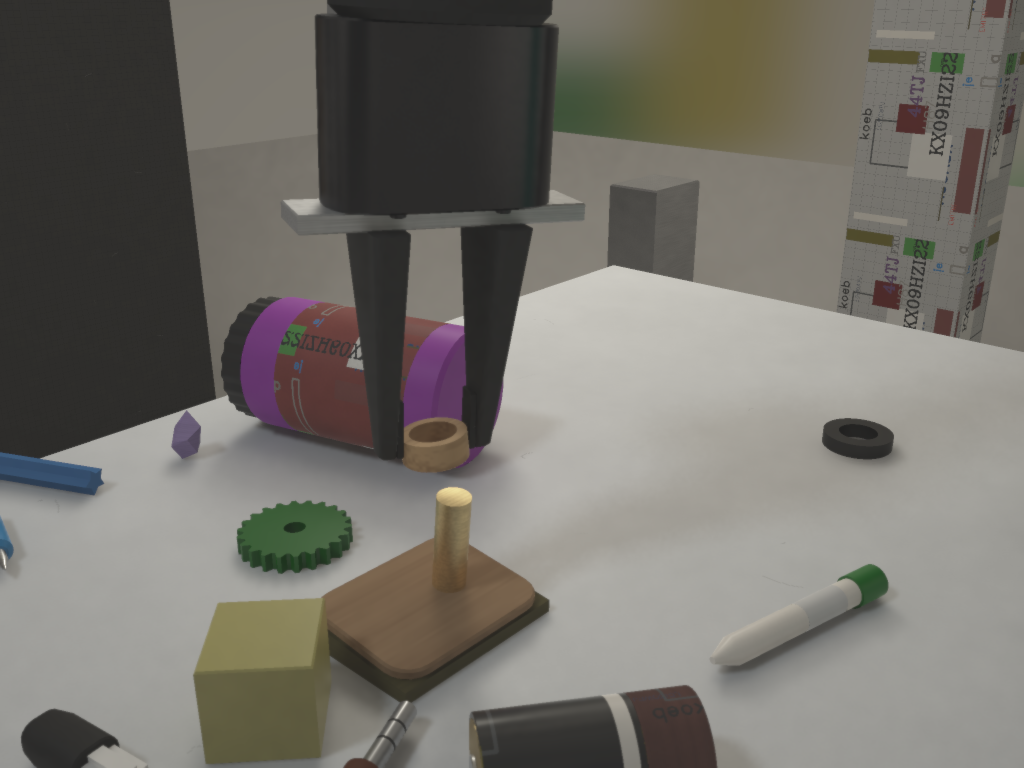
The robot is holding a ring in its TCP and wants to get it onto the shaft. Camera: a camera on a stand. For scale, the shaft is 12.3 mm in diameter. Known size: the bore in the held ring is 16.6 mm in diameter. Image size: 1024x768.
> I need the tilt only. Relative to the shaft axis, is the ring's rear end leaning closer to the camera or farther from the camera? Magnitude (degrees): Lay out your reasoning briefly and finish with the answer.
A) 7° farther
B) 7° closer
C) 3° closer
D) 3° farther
Leading end at (436, 457)
10 mm back along its center line: (432, 431)
If it were straight, that would be at (437, 431)
The difference has a component of 0.9 px farther from the camera
At about 1.42 px/mm, that's 0.9 / 1.42 = 0.6 mm
Its rear end leans asin(0.6 / 10) = 3° that way, so its leading end points closer to the camera
=> D

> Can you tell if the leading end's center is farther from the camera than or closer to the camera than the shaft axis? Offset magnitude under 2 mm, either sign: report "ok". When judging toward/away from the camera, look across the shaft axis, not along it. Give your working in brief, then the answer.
Leading end at (436, 457), shaft at (454, 496)
Gap along the axis ≈ 10.6 mm
Pushed straight on, it lands at (434, 483)
Its miss has a component of 12.2 px farther from the camera
Scale that way ≈ 1.54 px/mm
Offset = 12.2 / 1.54 = 7.9 mm
=> Farther

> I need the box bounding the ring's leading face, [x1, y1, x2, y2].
[402, 442, 469, 473]

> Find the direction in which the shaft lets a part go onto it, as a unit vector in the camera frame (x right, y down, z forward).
[-0.08, 0.90, 0.43]

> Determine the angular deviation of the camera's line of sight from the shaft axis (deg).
58°

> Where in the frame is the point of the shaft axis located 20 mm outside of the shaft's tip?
(457, 445)

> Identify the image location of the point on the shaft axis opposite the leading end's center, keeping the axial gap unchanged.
(455, 470)

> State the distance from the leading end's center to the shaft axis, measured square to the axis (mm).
10.5 mm
